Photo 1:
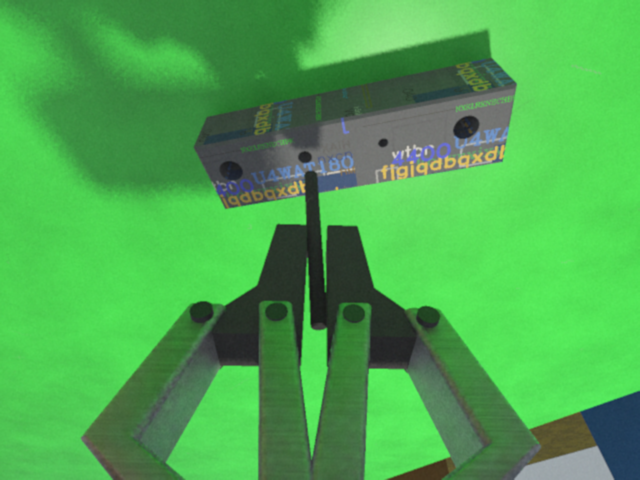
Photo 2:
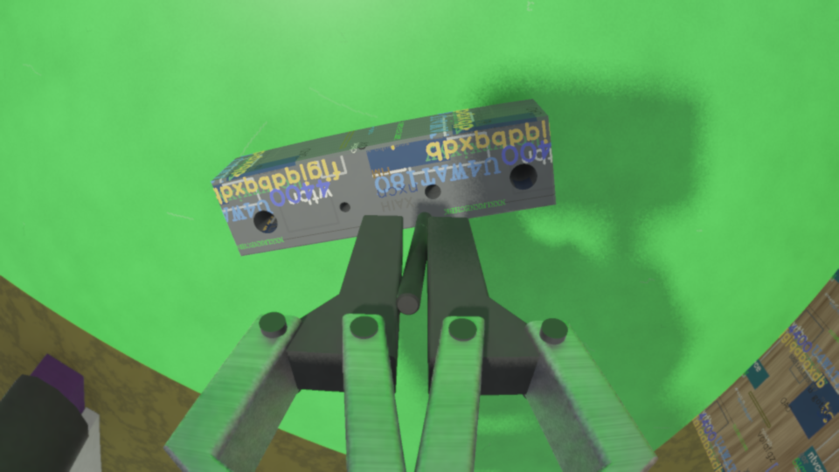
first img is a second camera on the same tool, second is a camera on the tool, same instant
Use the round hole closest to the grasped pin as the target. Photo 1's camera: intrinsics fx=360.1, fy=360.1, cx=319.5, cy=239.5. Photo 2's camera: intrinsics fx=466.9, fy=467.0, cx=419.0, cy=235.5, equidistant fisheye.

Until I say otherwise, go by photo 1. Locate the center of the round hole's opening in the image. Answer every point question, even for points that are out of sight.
[305, 157]

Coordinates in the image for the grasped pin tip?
[310, 174]

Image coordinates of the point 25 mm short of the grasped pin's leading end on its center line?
[314, 237]

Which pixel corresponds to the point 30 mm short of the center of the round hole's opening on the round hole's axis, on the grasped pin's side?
[303, 213]

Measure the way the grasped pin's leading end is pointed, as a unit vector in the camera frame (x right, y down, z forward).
[-0.05, -0.82, 0.56]

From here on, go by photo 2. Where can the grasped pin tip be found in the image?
[424, 219]

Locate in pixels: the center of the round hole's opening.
[432, 191]

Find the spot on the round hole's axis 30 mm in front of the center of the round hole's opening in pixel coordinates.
[432, 241]

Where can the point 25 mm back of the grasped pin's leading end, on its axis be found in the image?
[418, 250]

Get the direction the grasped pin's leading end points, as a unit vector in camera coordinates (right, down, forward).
[0.07, -0.32, 0.94]

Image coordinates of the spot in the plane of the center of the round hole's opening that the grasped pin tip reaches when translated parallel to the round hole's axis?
[425, 198]

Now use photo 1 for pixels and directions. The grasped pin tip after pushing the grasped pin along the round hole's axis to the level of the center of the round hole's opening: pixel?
[310, 151]

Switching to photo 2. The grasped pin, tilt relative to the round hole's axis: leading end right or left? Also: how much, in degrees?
2.4 degrees right

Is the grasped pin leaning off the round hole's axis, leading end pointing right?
yes

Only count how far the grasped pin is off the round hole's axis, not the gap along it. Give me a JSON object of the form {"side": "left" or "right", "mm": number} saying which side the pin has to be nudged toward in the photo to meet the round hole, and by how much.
{"side": "right", "mm": 2.1}

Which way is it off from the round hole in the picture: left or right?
Left

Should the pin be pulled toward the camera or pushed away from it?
pulled

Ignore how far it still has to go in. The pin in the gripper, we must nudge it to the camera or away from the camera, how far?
To the camera, 2.3 mm.

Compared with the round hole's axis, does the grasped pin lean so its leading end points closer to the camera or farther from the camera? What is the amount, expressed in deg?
10.2 degrees farther

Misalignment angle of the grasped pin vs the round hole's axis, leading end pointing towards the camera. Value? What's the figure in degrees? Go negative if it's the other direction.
-10.2
